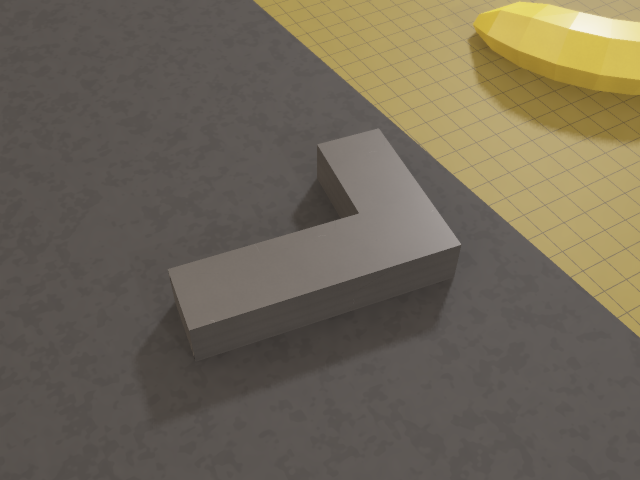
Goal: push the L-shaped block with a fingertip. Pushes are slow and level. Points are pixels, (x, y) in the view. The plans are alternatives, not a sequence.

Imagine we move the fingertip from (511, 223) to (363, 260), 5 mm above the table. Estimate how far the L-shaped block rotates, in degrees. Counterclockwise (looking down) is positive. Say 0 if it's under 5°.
-18

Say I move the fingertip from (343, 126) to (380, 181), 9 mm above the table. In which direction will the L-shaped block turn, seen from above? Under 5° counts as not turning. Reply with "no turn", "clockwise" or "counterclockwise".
clockwise

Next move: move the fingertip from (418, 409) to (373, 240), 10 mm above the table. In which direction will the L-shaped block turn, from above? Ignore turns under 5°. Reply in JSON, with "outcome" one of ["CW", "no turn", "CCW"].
{"outcome": "CCW"}

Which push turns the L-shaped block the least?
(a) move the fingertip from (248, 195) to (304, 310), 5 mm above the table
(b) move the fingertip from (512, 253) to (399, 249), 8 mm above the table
(b)

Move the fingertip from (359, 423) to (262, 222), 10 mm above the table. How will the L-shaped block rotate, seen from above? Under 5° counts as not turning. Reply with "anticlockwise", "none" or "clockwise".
clockwise

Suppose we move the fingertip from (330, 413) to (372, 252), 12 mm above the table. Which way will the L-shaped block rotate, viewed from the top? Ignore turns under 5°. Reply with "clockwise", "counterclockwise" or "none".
counterclockwise

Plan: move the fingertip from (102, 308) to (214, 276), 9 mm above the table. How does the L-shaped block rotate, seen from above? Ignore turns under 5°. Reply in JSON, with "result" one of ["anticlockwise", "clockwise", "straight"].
{"result": "straight"}

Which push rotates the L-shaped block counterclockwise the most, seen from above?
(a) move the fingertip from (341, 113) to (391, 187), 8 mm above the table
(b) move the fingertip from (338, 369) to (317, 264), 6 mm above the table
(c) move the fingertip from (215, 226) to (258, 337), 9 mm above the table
(c)
